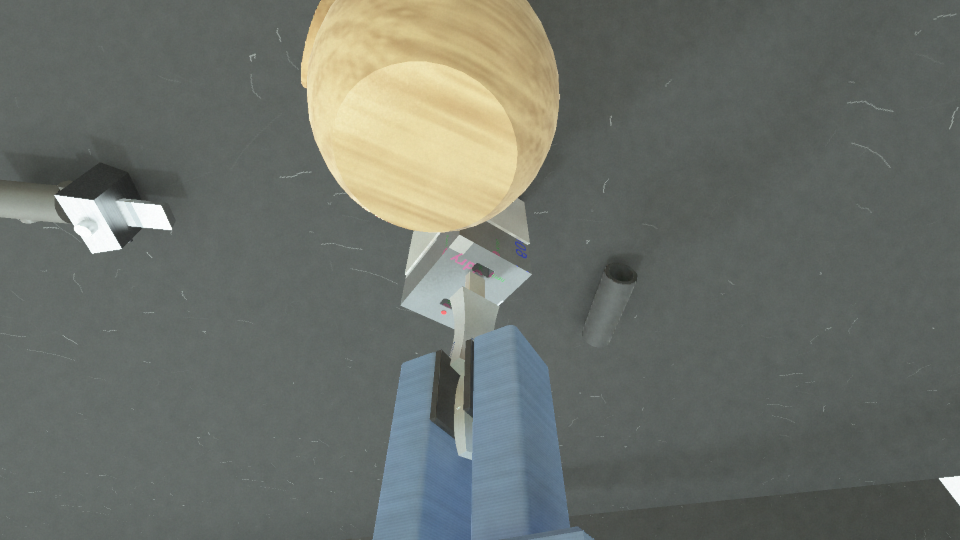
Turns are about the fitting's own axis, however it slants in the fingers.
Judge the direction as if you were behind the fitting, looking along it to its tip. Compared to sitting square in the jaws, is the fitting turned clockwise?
No
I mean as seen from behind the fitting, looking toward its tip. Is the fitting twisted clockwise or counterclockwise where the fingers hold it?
Counterclockwise
